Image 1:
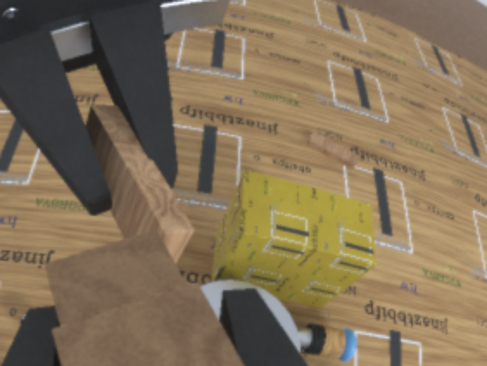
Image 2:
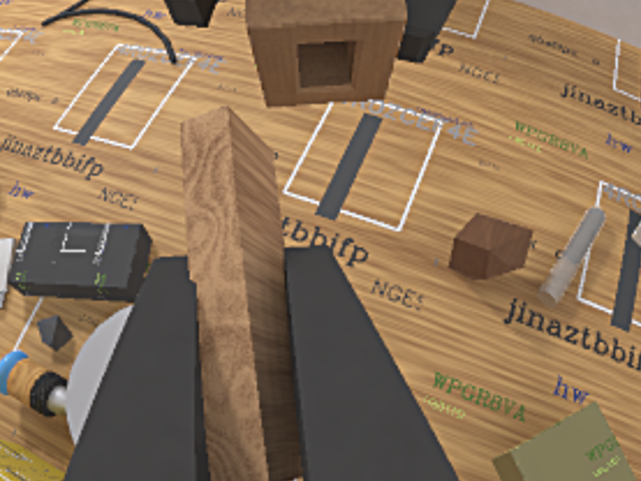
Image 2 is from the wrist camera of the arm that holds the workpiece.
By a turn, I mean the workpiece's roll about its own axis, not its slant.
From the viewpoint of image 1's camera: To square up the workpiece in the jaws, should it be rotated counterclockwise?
yes
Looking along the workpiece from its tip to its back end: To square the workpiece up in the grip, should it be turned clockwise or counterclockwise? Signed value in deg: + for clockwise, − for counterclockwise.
-23.3
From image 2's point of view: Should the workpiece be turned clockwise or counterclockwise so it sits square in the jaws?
clockwise
